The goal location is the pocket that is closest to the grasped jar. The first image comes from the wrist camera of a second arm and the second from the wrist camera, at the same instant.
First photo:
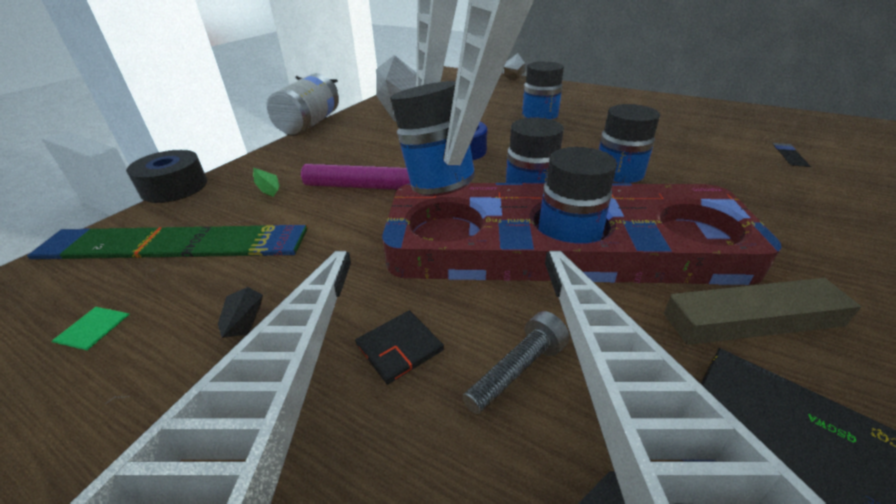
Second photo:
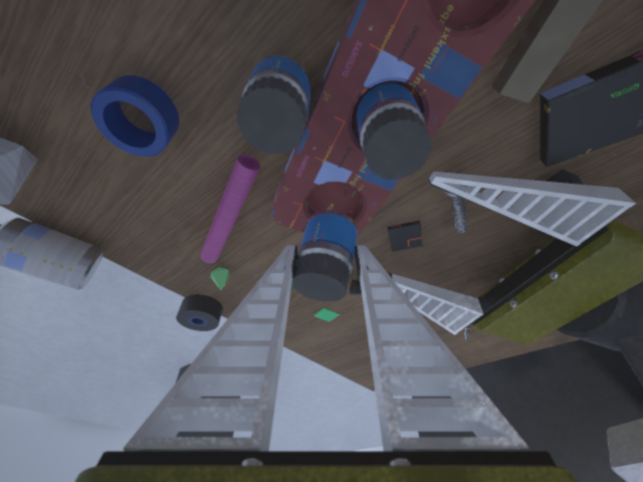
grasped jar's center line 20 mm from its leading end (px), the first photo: [434, 141]
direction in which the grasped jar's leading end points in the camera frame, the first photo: [0.20, 0.85, 0.49]
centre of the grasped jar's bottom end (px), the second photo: [333, 225]
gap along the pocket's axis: 17 mm
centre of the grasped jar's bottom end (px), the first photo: [443, 184]
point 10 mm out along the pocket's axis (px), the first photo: [445, 199]
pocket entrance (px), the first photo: [445, 217]
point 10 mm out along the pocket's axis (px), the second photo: [335, 217]
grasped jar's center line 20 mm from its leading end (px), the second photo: [326, 253]
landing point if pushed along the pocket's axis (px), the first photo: [445, 216]
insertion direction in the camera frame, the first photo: [0.02, 0.79, 0.61]
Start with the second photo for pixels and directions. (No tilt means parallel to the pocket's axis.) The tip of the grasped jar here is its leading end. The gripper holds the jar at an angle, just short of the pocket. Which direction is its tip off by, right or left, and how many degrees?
Right, 11 degrees
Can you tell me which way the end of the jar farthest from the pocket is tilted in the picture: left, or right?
Left
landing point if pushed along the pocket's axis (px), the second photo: [332, 207]
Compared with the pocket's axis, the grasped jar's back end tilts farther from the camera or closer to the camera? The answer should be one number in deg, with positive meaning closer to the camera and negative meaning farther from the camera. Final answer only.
-6
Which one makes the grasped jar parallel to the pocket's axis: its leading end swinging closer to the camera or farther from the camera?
farther
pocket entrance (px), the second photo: [334, 207]
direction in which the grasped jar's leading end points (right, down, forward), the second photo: [0.18, -0.79, 0.59]
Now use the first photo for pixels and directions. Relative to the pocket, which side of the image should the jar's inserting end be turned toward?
Left
